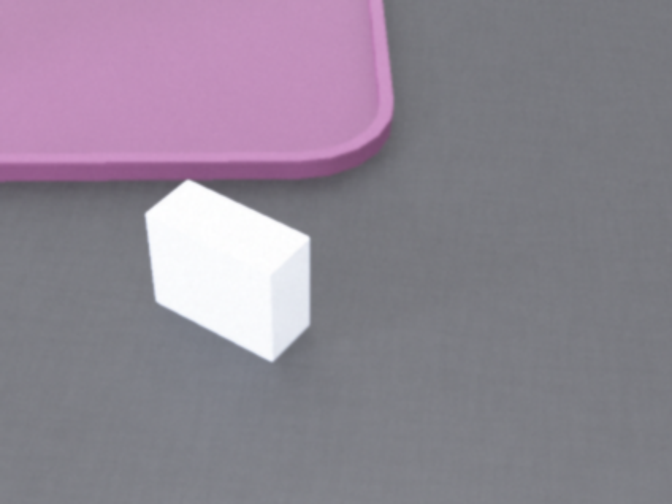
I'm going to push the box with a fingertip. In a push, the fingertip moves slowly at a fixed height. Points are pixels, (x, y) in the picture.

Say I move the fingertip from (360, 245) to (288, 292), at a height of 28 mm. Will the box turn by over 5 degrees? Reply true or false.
true
